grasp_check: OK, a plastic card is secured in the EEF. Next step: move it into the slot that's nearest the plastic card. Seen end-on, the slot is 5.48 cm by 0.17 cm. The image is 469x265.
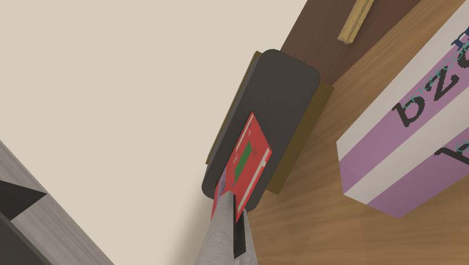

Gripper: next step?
It's lined up and straight, so slide it straight in.
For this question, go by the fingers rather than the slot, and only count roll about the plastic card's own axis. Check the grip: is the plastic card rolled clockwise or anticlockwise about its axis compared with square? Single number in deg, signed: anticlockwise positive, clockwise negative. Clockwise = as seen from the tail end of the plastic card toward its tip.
30
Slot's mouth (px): [233, 151]
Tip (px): [233, 151]
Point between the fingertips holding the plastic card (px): [233, 203]
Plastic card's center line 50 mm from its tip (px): [233, 182]
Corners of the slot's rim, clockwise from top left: [250, 111], [252, 113], [217, 187], [215, 186]
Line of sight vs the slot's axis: 16°
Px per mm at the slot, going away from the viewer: 1.5
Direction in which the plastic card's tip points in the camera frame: [0.00, -0.21, 0.98]
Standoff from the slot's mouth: 0.6 mm
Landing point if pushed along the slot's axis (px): [233, 150]
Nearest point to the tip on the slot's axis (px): [233, 151]
